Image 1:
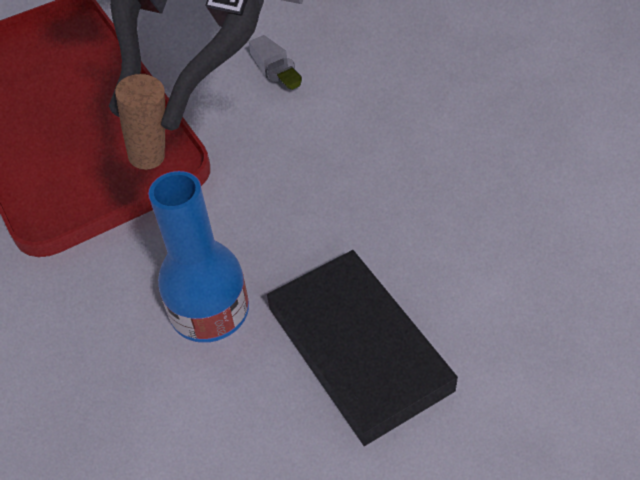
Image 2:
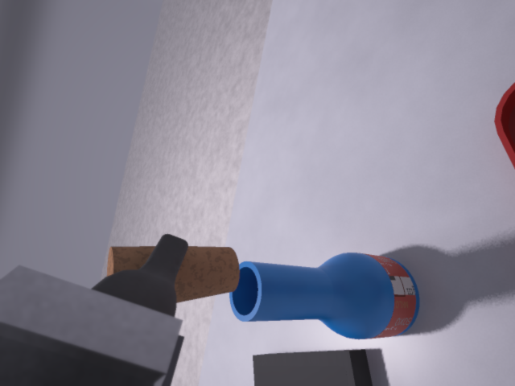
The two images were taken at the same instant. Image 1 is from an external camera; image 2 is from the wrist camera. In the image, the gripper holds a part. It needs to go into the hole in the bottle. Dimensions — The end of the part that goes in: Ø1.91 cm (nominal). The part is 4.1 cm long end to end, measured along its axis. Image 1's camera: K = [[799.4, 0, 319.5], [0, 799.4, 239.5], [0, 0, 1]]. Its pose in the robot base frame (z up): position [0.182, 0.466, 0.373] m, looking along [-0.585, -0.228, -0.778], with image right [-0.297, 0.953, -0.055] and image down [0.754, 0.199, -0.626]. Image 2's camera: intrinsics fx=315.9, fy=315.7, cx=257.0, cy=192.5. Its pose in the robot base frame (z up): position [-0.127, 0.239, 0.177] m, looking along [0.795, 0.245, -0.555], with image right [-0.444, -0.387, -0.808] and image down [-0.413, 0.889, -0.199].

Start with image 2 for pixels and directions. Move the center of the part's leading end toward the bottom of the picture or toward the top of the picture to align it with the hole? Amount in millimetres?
7.9 mm down

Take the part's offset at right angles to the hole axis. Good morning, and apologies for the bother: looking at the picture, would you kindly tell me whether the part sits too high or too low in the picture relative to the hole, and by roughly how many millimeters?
Too high, by 7.9 mm

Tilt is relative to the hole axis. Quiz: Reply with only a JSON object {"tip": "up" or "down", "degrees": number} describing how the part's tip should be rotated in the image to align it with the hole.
{"tip": "down", "degrees": 8}

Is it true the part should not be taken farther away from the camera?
No

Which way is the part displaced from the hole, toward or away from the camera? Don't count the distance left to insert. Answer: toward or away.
toward

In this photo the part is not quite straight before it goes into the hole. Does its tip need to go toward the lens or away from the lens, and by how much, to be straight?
Away from the lens, 6°

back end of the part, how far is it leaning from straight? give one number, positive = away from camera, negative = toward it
+6°
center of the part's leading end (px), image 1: (146, 155)
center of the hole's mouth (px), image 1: (174, 190)
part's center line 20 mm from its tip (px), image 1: (143, 125)
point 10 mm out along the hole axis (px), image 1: (170, 175)
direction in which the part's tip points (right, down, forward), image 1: [-0.11, 0.58, 0.81]
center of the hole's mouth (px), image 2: (244, 290)
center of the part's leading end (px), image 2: (229, 269)
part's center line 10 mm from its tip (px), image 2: (204, 271)
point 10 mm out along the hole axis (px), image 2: (223, 289)
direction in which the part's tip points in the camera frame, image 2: [0.86, 0.04, 0.50]
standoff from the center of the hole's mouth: 15.0 mm
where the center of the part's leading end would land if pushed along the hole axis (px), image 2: (261, 271)
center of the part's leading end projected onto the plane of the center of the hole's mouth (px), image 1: (153, 177)

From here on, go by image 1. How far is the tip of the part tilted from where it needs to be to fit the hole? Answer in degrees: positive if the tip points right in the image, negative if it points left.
-8°

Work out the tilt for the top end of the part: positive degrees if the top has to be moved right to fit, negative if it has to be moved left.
-8°

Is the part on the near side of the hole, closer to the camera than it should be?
No

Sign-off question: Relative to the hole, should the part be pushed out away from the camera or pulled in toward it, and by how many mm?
In toward the camera, 11.7 mm
